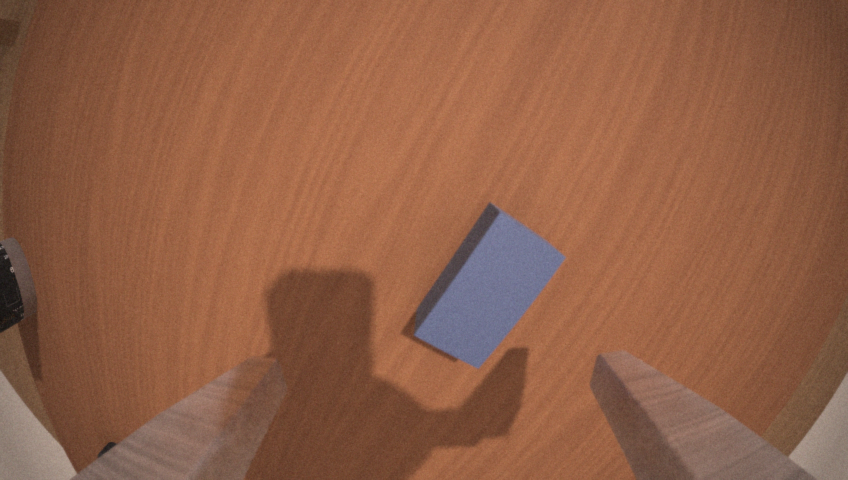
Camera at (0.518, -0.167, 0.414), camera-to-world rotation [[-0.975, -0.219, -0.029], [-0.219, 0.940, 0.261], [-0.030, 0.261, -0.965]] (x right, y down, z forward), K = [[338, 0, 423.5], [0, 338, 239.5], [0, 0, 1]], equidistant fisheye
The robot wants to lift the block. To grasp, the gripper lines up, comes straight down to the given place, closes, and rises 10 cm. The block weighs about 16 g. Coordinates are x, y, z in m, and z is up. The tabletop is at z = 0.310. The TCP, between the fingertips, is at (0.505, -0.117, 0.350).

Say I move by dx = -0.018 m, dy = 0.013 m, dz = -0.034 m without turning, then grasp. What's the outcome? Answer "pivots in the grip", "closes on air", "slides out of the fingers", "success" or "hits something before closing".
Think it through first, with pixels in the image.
Open fingertips: (367, 357) and (584, 348)
Their height above the table: 0.006 m
Way in: clear.
The fingers overlap it by 0.012 m from their tips.
They meet a corner or a slope.
That's too steep for friction to hold.
Answer: slides out of the fingers

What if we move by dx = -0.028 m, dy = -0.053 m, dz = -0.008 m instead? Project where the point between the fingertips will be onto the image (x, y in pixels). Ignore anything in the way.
(606, 187)

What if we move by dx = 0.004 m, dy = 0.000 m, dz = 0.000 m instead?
(420, 378)

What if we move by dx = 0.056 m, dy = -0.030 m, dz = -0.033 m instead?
(283, 189)

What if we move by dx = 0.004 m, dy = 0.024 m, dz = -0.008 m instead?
(405, 420)
